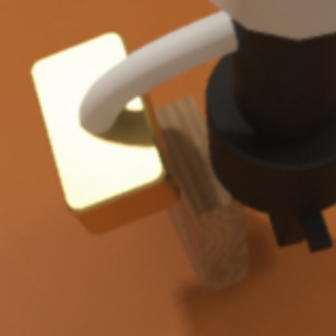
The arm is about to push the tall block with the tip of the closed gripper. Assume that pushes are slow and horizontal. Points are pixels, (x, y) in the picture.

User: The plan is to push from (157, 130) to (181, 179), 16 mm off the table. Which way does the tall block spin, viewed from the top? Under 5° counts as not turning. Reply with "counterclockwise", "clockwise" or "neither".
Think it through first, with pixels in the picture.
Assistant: In the picture, it goes mostly down.
The center of mass is at (199, 198). Projected to the push's height, it's at (201, 220).
The push's line passes through the center of mass.
Pushing down, through the center of mass, slides it with almost no turn.
Answer: neither
